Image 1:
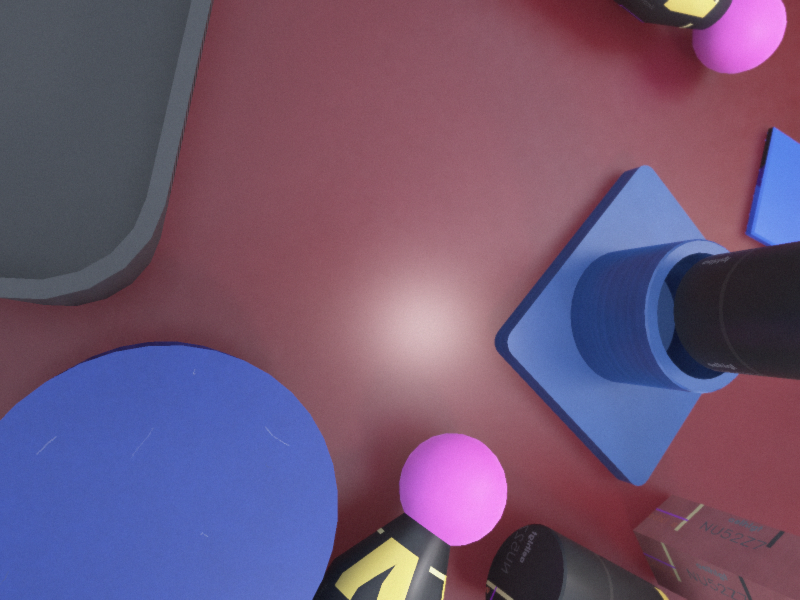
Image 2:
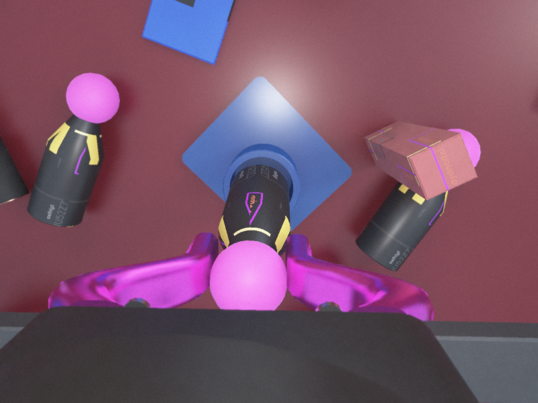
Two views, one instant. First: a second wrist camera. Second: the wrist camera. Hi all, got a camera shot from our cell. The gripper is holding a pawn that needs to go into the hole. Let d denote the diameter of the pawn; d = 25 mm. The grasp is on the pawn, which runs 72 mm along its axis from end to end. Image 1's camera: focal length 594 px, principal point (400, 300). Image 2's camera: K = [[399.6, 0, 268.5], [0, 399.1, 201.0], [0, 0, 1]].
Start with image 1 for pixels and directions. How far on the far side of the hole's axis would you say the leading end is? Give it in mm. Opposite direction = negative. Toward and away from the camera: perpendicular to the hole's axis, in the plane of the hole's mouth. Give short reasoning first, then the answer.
Image 1: leading end at (724, 312), hole at (704, 315)
Image 2: leading end at (259, 191), hole at (261, 188)
Let g be the gap along the axis, d the offset away from image 1's camera, and s the offset downward in image 1
s ≈ -0.6 mm
In image 1 it looks 3.7 mm out along the axis: 0.77 g + 0.64 d = 3.7
In image 2 it looks 1.4 mm out along the axis: 0.22 g - 0.97 d - 0.14 s = 1.4
Solving: g = 5.0 mm, d = -0.2 mm
=> -0.2
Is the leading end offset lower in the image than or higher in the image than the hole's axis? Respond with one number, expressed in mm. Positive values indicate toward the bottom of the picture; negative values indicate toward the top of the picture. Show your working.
Leading end at (724, 312), hole at (704, 315)
Gap along the axis ≈ 5.0 mm
Pushed straight in, it lands at (704, 313)
Its miss has a component of 2.6 px toward the top of the picture
Scale that way ≈ 4.55 px/mm
Offset = 2.6 / 4.55 = 0.6 mm
=> -0.6
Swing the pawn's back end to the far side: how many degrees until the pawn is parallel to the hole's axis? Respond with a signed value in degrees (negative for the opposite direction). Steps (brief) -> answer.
If it were straight, the pawn would be seen about 52° from end-on
It's seen about 40° from end-on
Its back end leans 52 - 40 = 12° to the near side, so its leading end points to the far side
=> 12
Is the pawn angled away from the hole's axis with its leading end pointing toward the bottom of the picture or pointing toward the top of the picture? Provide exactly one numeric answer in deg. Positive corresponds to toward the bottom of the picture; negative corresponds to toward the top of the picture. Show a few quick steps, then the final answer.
Leading end at (724, 312)
10 mm back along its center line: (761, 311)
If it were straight, that would be at (769, 312)
The difference has a component of 0.5 px toward the top of the picture
At about 5.1 px/mm, that's 0.5 / 5.1 = 0.1 mm
Its back end leans asin(0.1 / 10) = 1° that way, so its leading end points toward the bottom of the picture
=> 1
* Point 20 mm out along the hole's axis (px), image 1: (795, 314)
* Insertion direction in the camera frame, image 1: [-0.39, 0.03, 0.92]
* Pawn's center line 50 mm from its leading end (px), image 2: (251, 257)
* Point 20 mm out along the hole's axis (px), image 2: (259, 199)
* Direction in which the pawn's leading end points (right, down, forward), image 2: [0.03, -0.44, 0.90]
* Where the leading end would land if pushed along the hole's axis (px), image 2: (260, 188)
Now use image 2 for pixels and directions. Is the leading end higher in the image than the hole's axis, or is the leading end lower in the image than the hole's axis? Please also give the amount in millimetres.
Lower, 0.2 mm
